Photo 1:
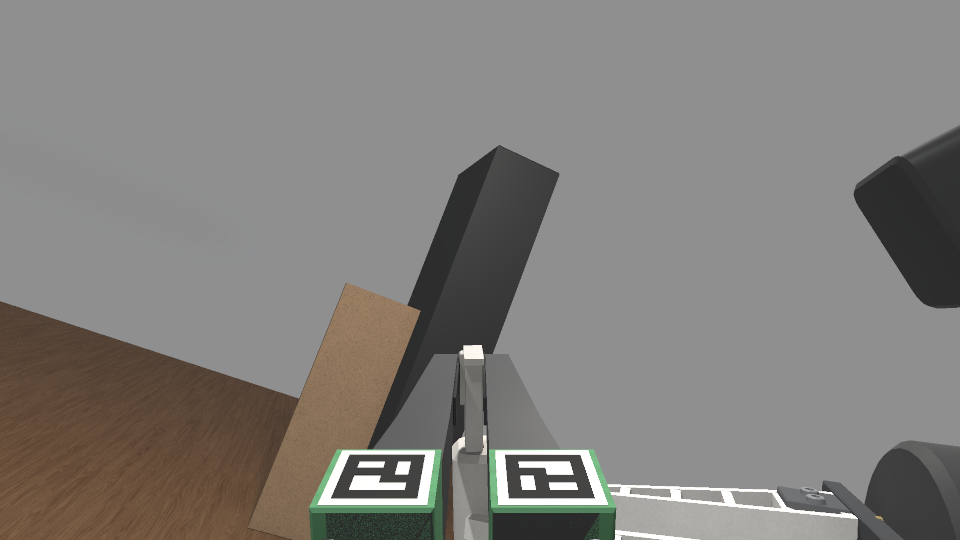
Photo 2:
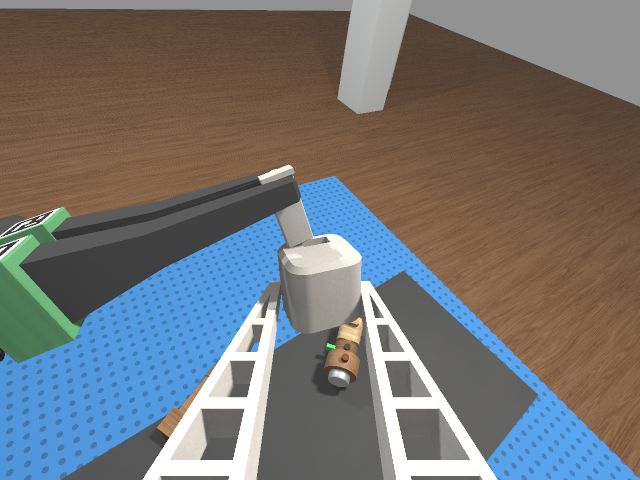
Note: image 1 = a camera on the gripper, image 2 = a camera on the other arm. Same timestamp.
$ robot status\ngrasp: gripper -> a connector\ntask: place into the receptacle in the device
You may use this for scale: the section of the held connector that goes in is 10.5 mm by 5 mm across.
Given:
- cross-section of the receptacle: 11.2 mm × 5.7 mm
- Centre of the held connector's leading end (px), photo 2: (299, 240)

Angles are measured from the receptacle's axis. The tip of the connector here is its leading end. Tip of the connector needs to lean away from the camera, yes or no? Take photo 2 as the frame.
No

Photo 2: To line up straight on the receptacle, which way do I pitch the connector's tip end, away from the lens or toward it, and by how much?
Toward the lens, 5°
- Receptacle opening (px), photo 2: (315, 241)
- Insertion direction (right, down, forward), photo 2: [0.04, 0.90, 0.42]
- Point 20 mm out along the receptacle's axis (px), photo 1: (472, 378)
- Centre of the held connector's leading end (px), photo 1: (473, 444)
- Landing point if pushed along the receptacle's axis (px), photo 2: (300, 244)

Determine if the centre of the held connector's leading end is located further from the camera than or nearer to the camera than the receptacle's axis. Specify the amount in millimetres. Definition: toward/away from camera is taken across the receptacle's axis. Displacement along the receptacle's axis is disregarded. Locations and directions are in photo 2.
Nearer, 1.3 mm
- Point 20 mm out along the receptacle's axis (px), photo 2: (312, 193)
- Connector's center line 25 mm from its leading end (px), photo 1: (473, 364)
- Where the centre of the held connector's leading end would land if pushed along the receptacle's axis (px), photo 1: (473, 448)

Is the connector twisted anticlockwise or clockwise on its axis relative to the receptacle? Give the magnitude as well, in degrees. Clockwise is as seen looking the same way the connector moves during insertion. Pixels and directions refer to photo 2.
0°
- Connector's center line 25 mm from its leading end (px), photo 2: (278, 182)
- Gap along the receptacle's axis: 1.4 mm
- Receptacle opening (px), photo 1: (474, 444)
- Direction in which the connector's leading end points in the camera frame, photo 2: [0.27, 0.83, 0.49]
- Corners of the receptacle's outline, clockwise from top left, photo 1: (464, 440), (482, 439), (484, 448), (465, 448)
